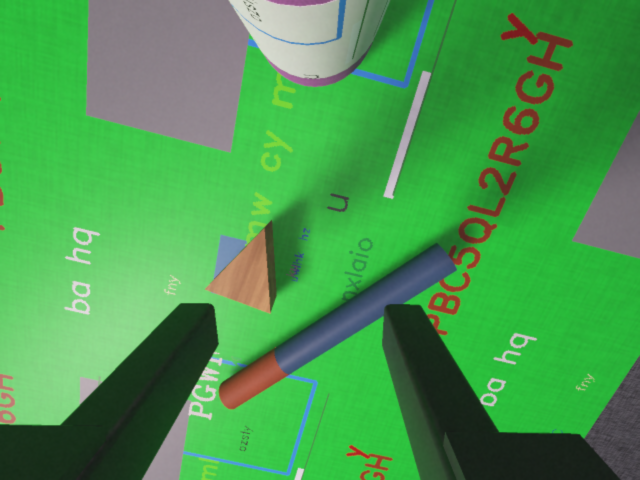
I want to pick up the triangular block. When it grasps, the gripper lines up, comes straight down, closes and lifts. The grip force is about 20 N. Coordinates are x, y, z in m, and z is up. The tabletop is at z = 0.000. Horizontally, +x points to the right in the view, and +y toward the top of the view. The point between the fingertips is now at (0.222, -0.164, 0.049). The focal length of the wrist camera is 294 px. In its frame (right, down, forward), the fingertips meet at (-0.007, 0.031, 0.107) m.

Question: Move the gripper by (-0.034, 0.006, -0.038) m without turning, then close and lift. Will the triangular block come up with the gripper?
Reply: Yes.

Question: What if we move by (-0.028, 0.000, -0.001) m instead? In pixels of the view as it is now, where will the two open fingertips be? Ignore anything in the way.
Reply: (143, 322) and (305, 323)

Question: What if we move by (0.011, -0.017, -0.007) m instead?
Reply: (255, 351) and (404, 353)

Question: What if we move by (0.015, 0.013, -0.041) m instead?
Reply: (276, 254) and (400, 254)

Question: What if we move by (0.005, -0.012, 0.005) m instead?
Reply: (230, 362) and (397, 364)

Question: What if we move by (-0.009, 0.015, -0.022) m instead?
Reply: (211, 263) and (353, 264)

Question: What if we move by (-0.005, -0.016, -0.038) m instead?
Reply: (238, 310) and (357, 311)
